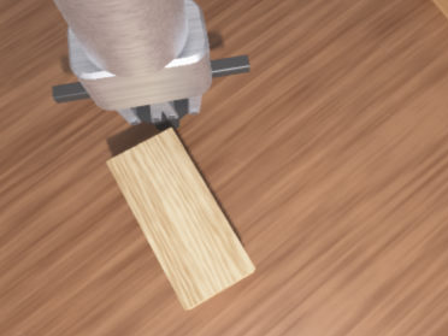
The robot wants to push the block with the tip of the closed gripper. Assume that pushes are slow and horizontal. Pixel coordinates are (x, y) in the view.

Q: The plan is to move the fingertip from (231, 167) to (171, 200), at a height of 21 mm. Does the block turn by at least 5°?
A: Yes

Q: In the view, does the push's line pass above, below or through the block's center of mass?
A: Above it

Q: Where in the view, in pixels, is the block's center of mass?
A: (181, 218)

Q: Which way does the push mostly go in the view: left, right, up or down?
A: left
